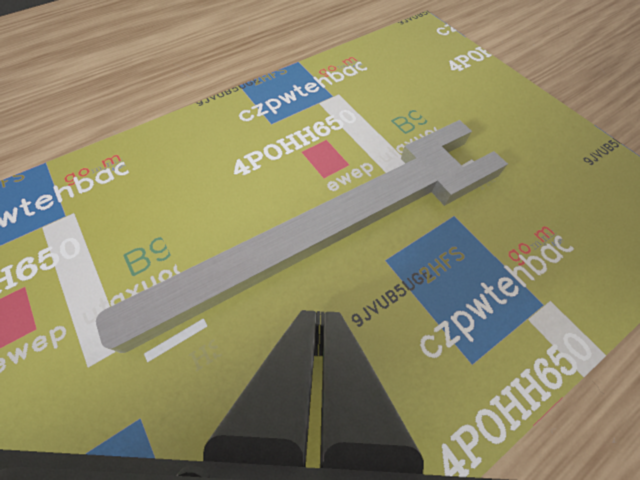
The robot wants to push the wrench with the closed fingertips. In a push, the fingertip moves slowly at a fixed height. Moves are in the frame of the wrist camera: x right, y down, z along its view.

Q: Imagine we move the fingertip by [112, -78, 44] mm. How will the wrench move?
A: It slides along with almost no turn.
